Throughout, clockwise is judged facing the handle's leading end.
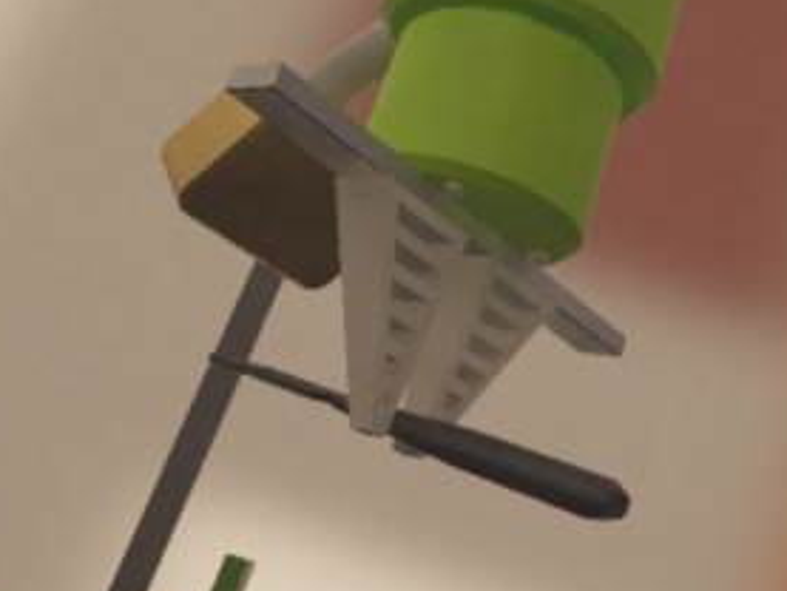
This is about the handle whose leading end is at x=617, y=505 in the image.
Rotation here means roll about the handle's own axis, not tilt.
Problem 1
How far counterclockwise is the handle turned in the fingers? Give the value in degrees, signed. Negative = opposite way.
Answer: 11
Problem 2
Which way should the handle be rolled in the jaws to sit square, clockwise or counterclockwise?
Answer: Clockwise
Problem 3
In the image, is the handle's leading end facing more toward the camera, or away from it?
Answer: Toward
